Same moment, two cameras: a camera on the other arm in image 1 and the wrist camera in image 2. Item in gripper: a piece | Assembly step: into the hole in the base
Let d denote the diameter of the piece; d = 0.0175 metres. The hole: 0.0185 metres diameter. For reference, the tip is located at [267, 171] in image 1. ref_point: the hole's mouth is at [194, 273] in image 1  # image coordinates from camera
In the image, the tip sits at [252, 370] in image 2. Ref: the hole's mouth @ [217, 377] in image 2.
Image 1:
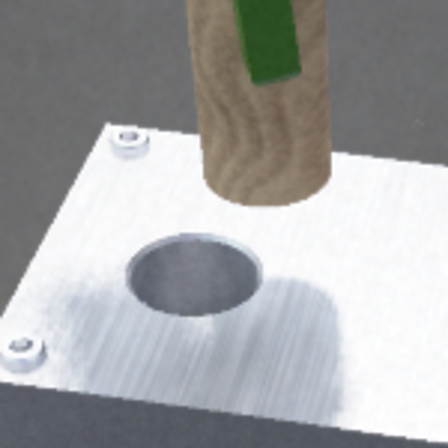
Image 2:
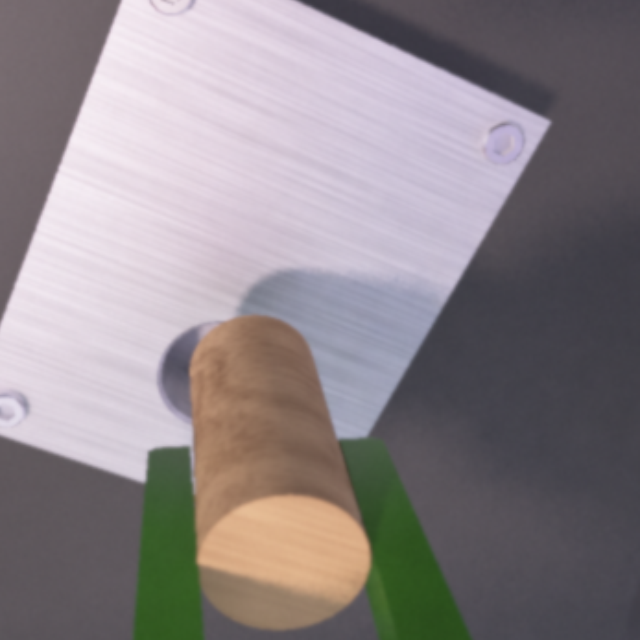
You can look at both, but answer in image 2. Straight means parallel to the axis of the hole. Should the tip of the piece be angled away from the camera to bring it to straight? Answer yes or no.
yes
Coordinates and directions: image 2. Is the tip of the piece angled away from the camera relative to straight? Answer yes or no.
no
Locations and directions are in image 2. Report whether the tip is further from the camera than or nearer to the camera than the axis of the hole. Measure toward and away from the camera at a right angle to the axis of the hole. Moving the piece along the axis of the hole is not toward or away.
Nearer
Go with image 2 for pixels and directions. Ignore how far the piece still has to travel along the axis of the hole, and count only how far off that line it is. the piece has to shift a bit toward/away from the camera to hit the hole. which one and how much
away, 9.5 mm
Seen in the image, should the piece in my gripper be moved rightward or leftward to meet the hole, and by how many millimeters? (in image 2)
Leftward, 5.3 mm
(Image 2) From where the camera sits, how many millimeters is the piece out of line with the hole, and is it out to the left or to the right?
5.3 mm, to the right
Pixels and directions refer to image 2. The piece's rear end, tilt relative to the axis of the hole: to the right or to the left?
Left
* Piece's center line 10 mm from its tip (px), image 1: [263, 107]
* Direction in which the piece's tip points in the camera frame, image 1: [-0.01, 0.72, 0.69]
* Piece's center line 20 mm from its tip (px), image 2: [265, 450]
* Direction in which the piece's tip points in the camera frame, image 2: [-0.02, -0.46, 0.89]
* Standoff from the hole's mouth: 18.2 mm
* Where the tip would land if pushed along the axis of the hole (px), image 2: [240, 318]
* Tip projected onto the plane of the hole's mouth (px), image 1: [269, 278]
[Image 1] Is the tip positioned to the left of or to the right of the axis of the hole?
Right
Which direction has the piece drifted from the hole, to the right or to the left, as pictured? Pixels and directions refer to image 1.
It has drifted to the right.
